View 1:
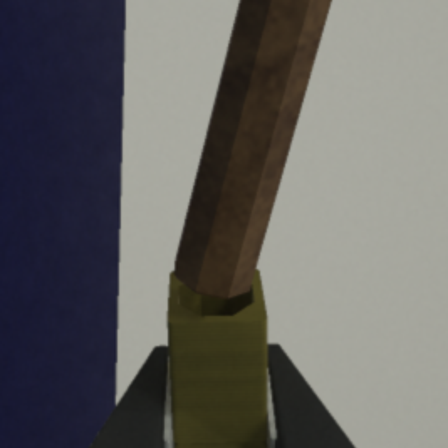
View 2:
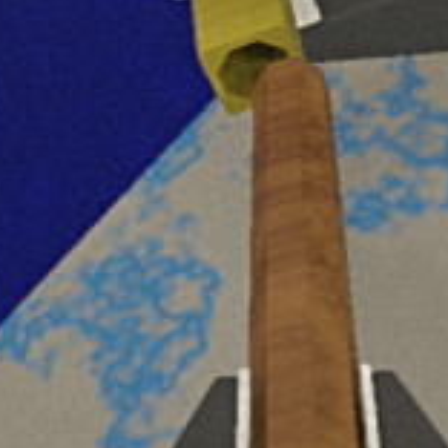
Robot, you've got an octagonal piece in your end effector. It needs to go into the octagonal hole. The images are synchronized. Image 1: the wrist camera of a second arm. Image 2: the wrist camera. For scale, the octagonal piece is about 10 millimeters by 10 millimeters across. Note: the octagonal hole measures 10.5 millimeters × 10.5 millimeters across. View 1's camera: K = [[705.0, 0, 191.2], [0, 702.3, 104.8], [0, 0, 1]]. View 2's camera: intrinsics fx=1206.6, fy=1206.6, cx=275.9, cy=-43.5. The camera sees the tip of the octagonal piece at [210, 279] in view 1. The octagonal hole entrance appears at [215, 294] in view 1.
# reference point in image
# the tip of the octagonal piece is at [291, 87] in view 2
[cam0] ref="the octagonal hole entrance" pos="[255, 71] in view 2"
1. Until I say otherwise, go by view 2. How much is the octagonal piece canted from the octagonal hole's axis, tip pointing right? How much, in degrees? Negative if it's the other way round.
5
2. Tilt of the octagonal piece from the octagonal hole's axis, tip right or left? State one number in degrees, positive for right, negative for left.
5
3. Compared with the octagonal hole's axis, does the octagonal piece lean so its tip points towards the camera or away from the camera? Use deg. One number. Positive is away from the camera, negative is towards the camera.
14
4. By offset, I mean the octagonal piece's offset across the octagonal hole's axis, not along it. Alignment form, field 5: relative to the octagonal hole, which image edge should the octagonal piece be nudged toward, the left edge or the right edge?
Left edge
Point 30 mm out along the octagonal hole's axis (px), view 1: [210, 88]
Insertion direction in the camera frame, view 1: [0.03, 0.95, 0.30]
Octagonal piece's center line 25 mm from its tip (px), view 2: [295, 185]
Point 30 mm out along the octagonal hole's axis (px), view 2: [283, 228]
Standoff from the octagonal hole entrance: 0.51 cm
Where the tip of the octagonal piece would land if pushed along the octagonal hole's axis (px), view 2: [286, 64]
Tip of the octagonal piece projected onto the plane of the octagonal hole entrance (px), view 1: [211, 312]
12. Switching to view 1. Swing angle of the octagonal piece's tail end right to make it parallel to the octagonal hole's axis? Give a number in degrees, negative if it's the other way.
-15
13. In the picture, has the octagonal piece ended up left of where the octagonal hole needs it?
Yes
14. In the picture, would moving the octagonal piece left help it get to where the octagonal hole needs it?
No
